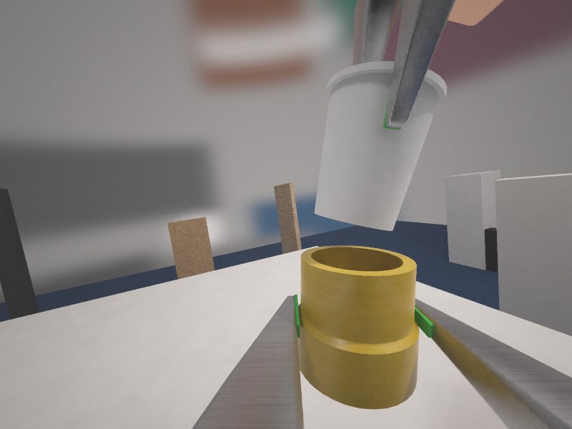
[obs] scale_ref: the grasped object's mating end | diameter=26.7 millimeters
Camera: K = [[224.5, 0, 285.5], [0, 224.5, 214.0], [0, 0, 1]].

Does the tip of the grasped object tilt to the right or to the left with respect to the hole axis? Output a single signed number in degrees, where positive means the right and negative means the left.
-11
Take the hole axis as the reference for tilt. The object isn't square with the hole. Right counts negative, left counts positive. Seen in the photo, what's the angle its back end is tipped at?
-11°
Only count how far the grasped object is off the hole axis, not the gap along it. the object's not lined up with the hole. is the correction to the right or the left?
to the right
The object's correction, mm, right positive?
1.2 mm
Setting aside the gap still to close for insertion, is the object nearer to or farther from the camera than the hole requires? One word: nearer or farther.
farther
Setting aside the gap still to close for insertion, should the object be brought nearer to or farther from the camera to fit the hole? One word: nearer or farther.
nearer
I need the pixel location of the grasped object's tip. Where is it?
(351, 221)
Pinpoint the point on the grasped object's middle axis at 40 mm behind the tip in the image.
(379, 104)
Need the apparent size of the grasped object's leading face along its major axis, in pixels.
80 px
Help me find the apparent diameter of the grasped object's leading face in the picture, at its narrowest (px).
5 px
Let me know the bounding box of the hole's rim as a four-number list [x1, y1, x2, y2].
[311, 247, 403, 271]
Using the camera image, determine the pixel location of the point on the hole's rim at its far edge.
(354, 247)
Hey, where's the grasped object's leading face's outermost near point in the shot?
(351, 223)
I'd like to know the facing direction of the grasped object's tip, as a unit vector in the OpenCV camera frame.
[-0.20, 0.98, 0.09]
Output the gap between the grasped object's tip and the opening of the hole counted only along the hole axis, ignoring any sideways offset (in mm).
11.7 mm
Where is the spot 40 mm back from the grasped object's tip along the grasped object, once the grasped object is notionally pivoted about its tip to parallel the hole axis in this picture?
(354, 103)
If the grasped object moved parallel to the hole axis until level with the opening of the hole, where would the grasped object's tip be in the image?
(350, 253)
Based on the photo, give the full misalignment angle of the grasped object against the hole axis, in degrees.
12°
